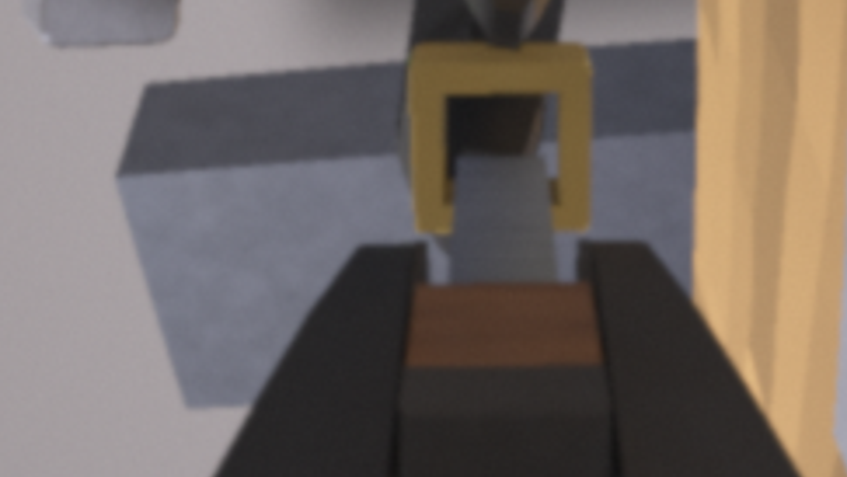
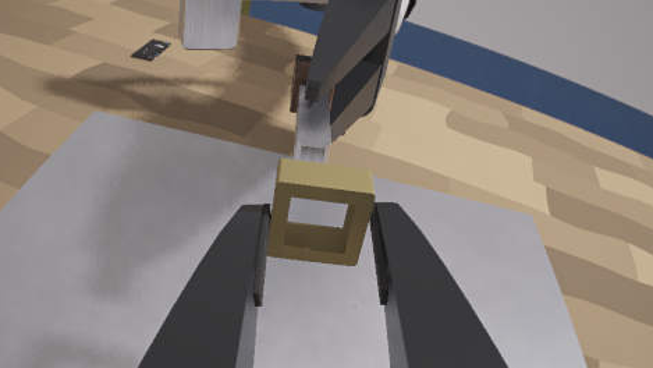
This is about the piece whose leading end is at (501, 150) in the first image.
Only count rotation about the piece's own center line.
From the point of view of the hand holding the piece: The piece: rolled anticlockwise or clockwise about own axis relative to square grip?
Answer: clockwise

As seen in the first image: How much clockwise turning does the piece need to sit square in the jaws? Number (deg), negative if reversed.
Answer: +10

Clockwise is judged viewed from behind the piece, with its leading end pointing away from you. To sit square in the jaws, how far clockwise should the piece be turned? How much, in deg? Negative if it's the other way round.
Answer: -10
